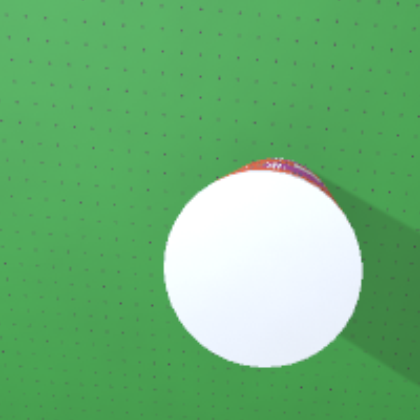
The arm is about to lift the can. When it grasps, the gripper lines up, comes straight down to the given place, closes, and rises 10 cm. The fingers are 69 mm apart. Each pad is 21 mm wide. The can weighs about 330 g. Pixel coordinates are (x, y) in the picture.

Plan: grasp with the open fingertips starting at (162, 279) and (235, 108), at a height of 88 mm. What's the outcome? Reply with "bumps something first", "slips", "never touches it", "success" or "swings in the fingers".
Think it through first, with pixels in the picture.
Way in: clear.
The fingers overlap it by 34 mm from their tips.
They meet a corner or a slope.
That's too steep for friction to hold.
Answer: slips
